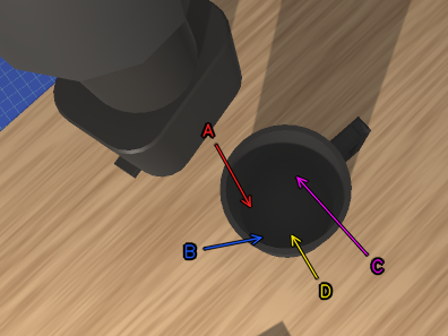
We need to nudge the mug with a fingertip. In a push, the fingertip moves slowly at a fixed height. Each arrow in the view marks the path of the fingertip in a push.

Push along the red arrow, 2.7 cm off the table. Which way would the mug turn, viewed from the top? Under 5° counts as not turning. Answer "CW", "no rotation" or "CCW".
CCW
